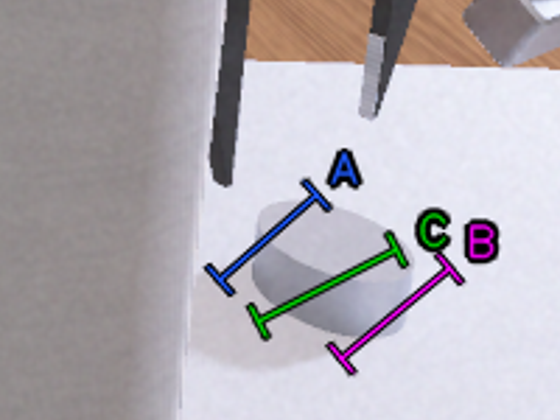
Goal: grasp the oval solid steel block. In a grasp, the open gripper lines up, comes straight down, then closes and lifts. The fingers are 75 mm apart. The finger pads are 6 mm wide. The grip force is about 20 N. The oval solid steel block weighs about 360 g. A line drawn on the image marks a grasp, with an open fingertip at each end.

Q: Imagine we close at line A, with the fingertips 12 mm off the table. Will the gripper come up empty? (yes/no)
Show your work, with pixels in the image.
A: Open fingertips: [219, 279] and [316, 195]
Way in: clear.
The fingers overlap it by 10 mm from their tips.
They meet a corner or a slope.
That's too steep for friction to hold.
Answer: yes
